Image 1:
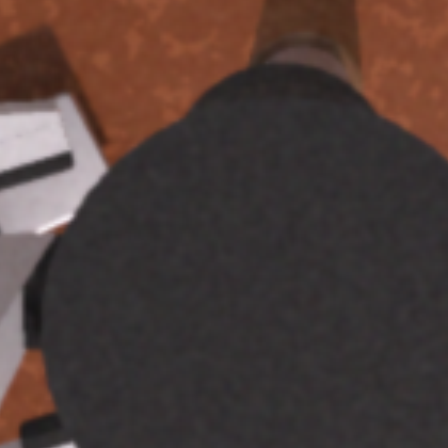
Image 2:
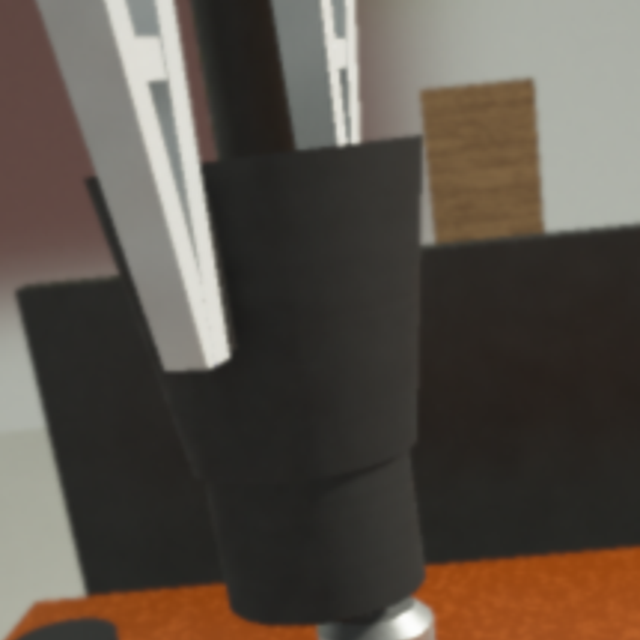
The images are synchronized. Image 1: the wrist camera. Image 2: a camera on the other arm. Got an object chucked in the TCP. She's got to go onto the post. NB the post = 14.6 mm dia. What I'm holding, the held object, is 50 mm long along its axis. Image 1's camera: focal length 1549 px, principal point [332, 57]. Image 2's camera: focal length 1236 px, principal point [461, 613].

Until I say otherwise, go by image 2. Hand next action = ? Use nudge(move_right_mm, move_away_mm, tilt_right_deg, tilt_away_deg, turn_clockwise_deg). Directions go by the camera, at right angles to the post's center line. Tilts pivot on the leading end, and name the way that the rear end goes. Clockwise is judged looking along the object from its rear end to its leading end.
nudge(5.1, -0.7, 1, -2, 0)
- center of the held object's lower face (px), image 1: [282, 172]
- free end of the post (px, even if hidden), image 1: [293, 209]
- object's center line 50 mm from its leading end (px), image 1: [283, 332]
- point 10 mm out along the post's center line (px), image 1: [291, 237]
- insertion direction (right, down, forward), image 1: [0.00, -0.20, 0.98]
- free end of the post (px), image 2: [372, 607]
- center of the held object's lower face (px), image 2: [328, 589]
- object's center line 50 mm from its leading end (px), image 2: [256, 159]
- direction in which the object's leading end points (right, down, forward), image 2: [0.12, 0.93, 0.36]
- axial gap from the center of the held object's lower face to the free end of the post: 2.8 mm
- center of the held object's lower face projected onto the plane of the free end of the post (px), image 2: [331, 610]
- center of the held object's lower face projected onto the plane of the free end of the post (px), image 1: [282, 165]
